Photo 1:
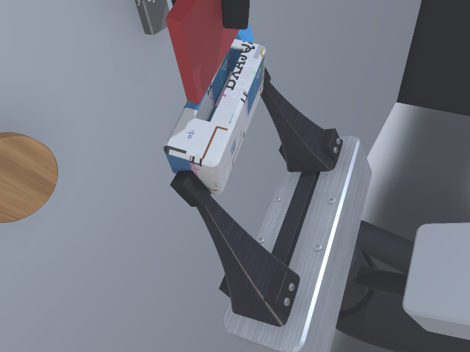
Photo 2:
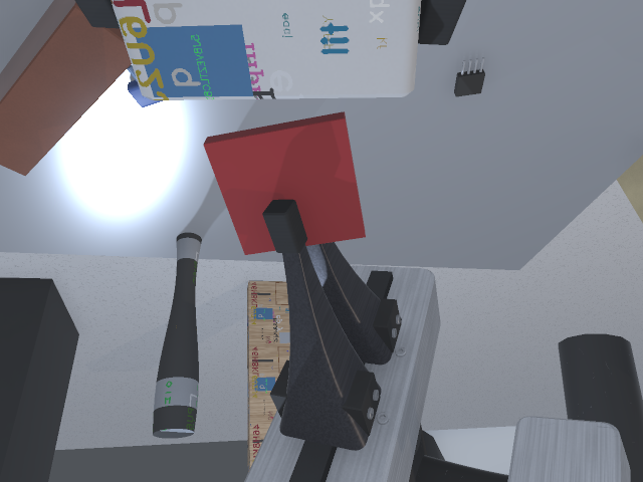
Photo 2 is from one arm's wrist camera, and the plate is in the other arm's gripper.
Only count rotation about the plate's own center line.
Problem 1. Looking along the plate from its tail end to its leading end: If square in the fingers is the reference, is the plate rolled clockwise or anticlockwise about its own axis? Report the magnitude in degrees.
clockwise, 19°

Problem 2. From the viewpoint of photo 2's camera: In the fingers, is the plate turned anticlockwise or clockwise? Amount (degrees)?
anticlockwise, 19°

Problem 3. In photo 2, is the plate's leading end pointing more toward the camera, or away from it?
toward
